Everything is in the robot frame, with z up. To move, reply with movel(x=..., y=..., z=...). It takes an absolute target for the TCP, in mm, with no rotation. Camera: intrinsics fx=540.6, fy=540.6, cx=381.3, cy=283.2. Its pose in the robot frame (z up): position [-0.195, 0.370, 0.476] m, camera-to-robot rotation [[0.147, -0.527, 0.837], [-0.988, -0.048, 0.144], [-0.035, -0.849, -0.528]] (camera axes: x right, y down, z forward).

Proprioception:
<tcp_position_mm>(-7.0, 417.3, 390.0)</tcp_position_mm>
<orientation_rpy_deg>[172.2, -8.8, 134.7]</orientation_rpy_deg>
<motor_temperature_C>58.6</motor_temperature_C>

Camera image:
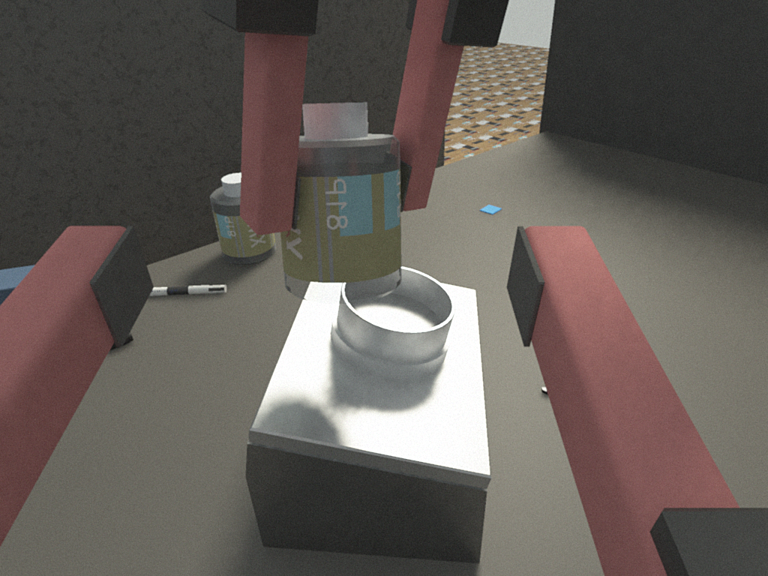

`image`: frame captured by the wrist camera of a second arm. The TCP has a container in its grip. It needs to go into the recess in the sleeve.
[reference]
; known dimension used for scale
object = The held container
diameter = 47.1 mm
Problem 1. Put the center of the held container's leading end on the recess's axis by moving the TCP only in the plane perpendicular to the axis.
movel(x=18.8, y=395.1, z=385.2)
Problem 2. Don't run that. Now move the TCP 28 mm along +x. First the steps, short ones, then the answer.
Now at (-7.0, 417.3, 390.0)
Move by (28.0, 0.0, 0.0)
x: -7.0 + 28.0 = 21.0
y: 417.3 + 0.0 = 417.3
z: 390.0 + 0.0 = 390.0
Final answer: movel(x=21.0, y=417.3, z=390.0)
